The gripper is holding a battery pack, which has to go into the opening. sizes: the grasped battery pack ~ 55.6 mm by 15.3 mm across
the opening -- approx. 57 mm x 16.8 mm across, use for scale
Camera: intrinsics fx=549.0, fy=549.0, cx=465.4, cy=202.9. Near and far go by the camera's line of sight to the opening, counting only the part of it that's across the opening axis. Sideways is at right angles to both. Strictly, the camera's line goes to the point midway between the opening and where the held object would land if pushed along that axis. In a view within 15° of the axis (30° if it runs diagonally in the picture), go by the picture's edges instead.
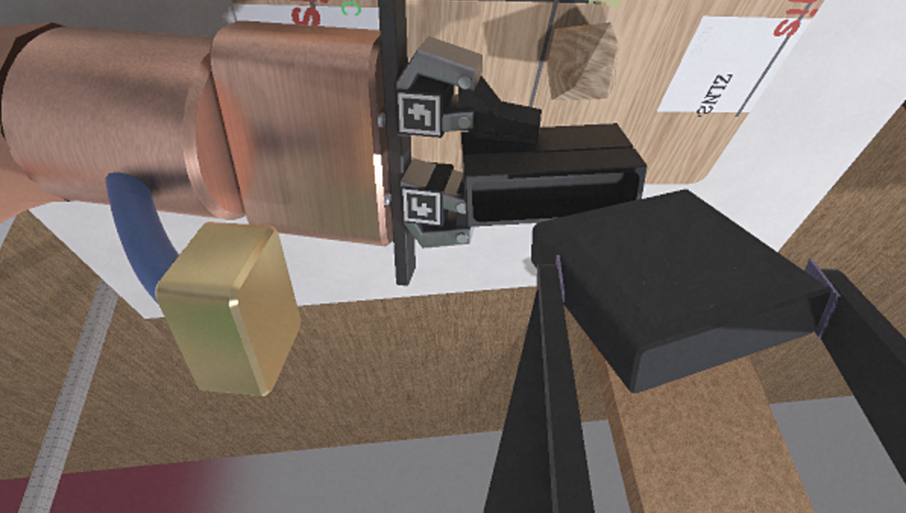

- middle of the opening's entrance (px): (555, 197)
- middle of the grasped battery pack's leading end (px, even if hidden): (610, 224)
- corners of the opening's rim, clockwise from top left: (471, 181), (641, 171), (634, 213), (472, 222)
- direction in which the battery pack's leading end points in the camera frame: [-0.34, -0.48, 0.81]
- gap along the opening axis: 18.7 mm
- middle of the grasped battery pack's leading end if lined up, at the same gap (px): (566, 228)
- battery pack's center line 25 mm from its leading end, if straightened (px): (636, 275)
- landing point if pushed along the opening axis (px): (595, 193)

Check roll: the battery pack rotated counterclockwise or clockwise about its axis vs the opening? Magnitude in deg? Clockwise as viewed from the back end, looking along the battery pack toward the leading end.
0°

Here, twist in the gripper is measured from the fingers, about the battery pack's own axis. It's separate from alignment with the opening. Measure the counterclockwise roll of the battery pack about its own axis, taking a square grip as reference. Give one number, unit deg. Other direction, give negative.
0

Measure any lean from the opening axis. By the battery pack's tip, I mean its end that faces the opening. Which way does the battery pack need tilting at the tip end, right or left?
Right

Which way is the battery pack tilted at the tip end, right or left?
Left
